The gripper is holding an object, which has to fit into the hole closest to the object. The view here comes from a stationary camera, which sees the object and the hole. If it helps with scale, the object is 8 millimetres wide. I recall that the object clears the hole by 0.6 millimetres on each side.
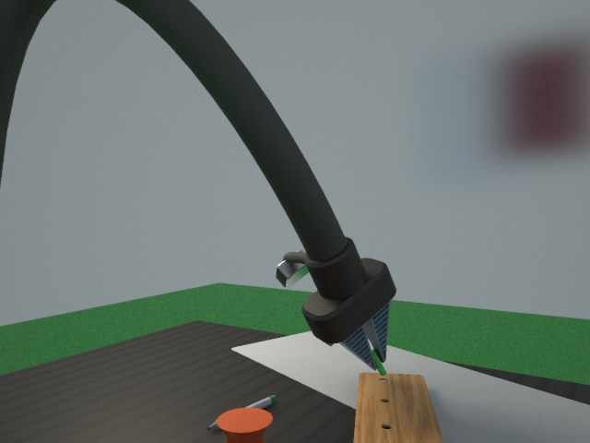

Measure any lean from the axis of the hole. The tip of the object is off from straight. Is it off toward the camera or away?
away

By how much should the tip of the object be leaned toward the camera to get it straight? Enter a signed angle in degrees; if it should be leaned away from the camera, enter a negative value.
18°

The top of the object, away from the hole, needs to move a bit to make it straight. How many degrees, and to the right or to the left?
25° to the right
